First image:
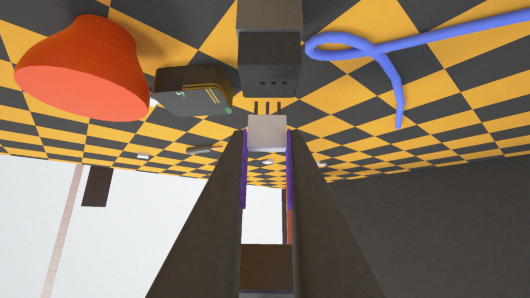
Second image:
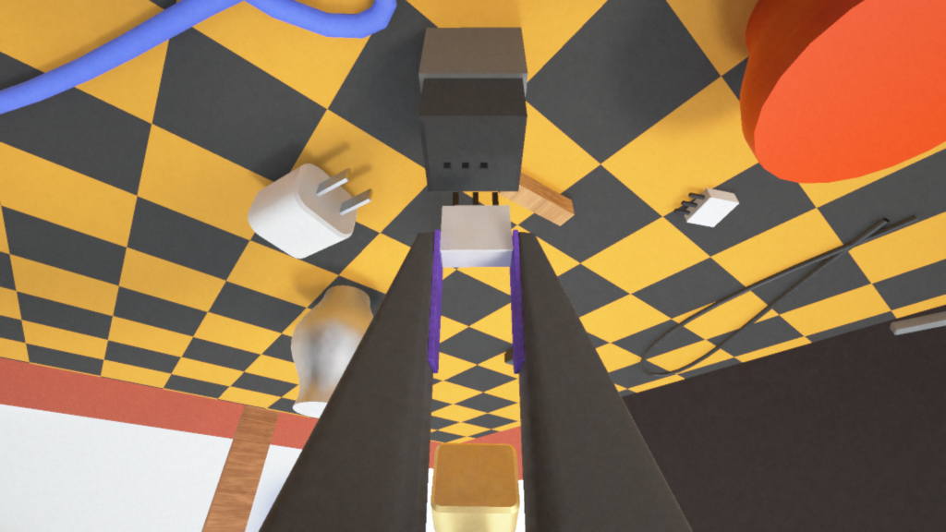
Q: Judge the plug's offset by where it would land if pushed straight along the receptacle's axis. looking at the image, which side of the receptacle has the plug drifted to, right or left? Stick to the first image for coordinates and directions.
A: left
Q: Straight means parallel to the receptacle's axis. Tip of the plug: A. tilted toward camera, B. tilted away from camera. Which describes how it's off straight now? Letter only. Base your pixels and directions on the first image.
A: A
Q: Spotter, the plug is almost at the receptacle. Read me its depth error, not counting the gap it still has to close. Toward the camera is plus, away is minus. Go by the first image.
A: +0.8 mm
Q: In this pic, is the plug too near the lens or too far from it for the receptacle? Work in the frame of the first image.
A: Too near
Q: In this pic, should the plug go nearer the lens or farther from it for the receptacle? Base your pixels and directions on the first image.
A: Farther
